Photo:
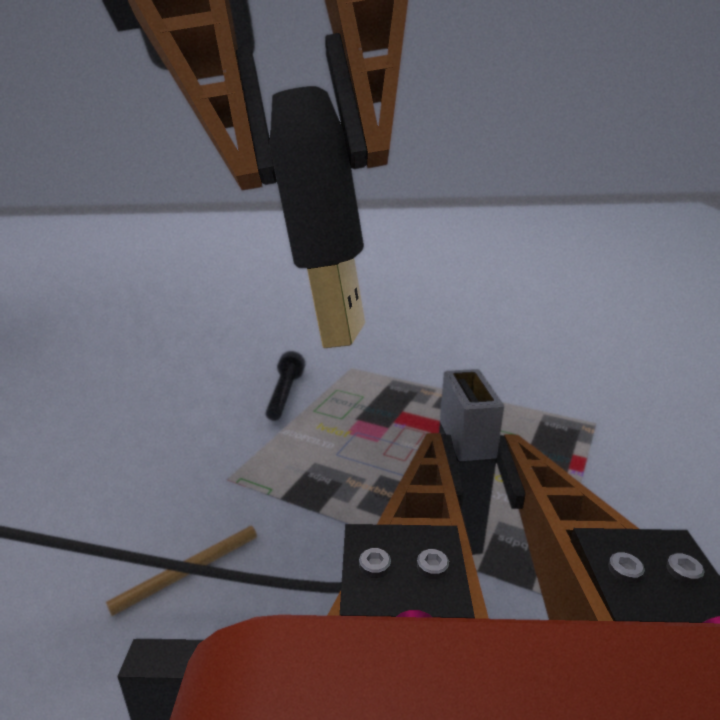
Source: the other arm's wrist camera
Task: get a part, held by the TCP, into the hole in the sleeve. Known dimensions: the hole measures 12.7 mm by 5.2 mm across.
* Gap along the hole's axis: 22.0 mm
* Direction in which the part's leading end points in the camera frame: [0.17, 0.94, 0.30]
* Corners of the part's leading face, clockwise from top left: (339, 326), (366, 323), (352, 346), (322, 349)
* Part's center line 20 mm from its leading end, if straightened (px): (344, 203)
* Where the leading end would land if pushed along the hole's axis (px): (346, 452)
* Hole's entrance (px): (472, 386)
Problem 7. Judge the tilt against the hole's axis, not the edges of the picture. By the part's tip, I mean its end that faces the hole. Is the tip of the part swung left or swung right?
It's swung right.
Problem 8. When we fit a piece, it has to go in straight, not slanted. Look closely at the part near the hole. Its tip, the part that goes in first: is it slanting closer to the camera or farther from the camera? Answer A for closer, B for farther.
A
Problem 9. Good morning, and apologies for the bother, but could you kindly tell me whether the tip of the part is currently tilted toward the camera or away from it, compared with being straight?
Toward
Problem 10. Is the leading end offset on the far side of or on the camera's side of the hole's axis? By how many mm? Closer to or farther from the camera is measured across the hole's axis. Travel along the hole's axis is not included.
26.0 mm to the camera's side
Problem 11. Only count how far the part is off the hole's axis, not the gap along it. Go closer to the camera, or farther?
Farther.
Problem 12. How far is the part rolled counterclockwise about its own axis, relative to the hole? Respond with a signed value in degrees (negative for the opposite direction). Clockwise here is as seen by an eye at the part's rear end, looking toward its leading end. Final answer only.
-17
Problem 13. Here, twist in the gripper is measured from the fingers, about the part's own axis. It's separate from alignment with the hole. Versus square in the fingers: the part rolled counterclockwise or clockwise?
Clockwise
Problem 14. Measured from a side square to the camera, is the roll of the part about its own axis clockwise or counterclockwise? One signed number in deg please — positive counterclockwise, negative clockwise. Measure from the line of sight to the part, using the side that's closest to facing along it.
-14
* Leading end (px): (345, 335)
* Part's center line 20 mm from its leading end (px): (321, 203)
